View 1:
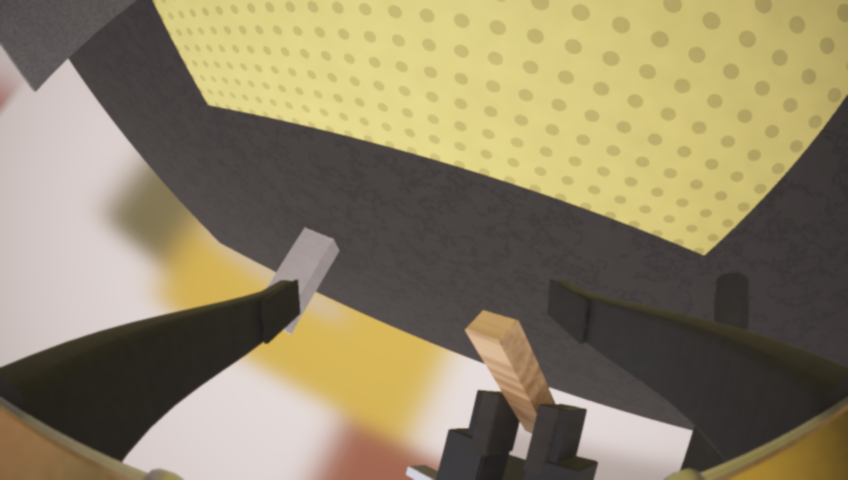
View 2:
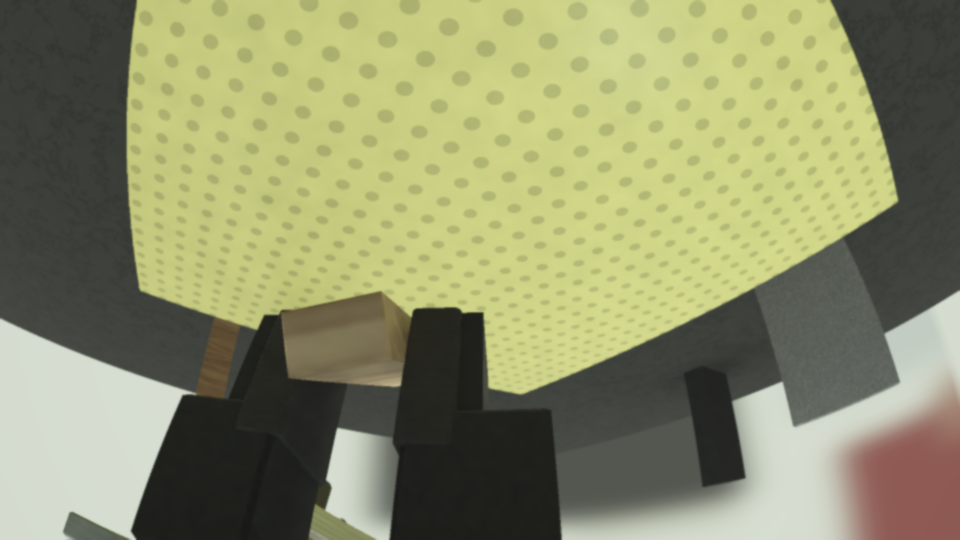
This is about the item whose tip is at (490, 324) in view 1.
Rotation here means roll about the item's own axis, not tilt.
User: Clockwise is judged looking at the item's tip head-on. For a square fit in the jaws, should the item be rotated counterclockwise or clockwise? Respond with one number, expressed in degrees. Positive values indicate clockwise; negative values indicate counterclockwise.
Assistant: -10.8
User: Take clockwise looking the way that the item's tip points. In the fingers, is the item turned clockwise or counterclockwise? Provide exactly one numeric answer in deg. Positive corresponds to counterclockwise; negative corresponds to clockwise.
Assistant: 10.8
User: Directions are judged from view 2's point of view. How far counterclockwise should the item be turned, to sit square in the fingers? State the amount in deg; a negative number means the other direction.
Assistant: -10.8
